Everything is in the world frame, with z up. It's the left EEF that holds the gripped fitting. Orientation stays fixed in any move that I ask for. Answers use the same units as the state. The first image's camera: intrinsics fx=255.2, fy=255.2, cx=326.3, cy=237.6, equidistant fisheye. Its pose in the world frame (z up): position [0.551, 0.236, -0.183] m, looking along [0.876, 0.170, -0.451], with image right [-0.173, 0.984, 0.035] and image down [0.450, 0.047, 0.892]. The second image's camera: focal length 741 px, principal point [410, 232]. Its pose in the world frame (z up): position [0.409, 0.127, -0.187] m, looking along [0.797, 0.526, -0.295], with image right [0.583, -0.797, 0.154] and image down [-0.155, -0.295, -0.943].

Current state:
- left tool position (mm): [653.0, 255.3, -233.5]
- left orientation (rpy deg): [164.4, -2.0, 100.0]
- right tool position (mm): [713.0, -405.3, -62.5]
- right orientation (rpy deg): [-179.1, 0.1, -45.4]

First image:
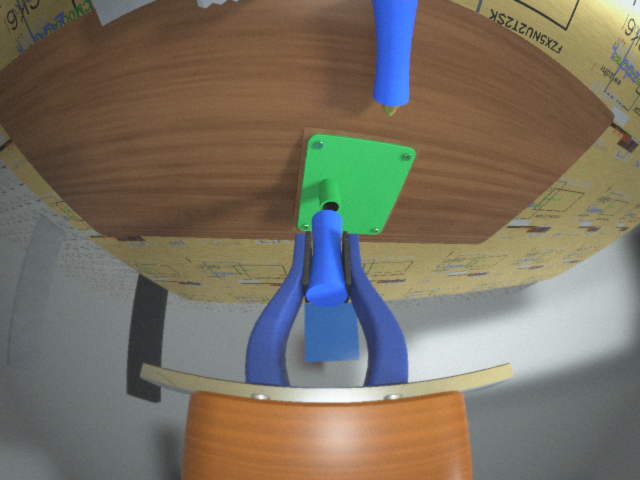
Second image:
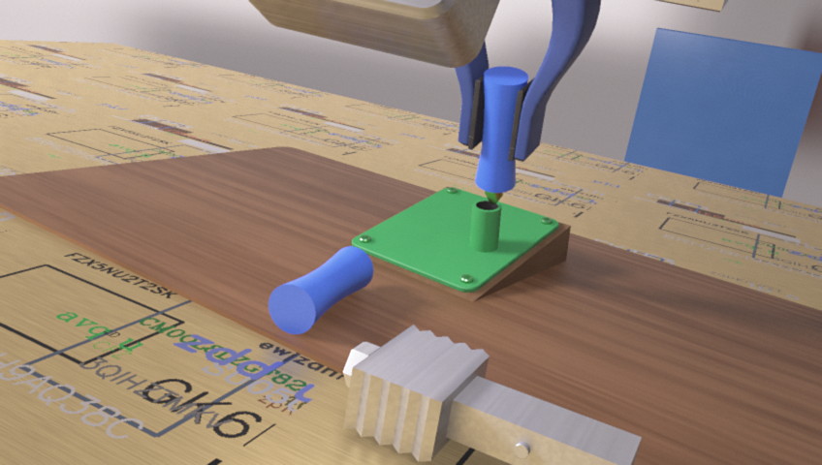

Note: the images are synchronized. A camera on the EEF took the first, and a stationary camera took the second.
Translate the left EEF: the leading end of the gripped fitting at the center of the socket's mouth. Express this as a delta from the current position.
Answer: [-0.6, 2.0, -1.9]
